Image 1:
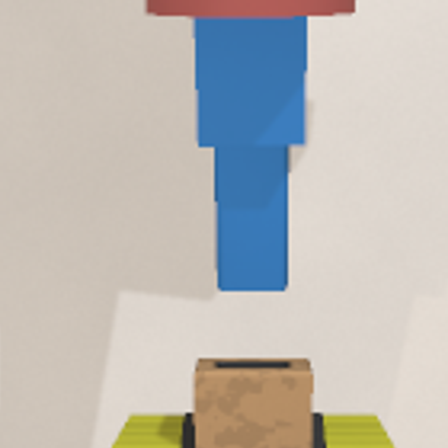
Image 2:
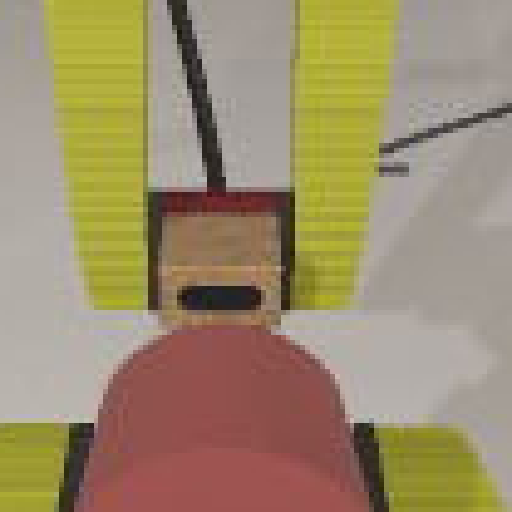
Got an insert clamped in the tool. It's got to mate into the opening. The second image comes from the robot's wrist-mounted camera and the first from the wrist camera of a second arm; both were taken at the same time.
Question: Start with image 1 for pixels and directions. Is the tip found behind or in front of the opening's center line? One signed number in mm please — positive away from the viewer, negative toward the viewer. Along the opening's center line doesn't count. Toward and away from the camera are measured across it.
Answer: 0.0
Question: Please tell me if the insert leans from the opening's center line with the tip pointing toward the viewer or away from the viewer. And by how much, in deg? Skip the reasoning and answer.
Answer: 9.2° away
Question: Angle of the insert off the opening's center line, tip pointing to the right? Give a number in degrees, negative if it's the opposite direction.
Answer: 0.3
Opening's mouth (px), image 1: (253, 364)
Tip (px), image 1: (252, 289)
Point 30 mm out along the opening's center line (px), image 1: (253, 108)
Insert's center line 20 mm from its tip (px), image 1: (251, 116)
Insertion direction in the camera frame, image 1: [0.00, 0.96, 0.28]
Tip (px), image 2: (221, 332)
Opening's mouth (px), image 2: (220, 298)
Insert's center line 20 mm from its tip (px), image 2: (221, 387)
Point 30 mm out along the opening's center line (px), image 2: (219, 421)
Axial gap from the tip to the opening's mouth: 9.3 mm
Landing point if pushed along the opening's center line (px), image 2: (221, 298)
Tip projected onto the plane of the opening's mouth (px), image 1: (252, 364)
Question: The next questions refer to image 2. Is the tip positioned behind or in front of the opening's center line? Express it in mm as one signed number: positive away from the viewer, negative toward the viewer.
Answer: 0.0
